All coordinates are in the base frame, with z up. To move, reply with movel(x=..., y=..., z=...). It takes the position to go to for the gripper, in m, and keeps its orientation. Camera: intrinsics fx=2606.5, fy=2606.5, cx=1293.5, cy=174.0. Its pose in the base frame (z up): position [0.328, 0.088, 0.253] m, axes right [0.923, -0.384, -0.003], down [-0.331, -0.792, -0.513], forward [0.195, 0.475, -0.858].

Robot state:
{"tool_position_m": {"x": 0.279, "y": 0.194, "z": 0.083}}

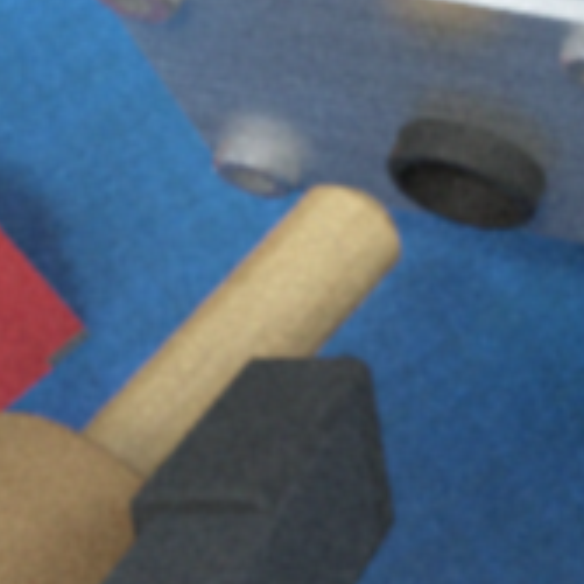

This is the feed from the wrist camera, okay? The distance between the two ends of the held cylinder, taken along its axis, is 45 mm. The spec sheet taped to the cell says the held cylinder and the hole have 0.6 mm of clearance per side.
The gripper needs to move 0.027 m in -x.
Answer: movel(x=0.252, y=0.194, z=0.083)

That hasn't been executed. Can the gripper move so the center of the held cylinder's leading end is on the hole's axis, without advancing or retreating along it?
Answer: movel(x=0.283, y=0.192, z=0.079)
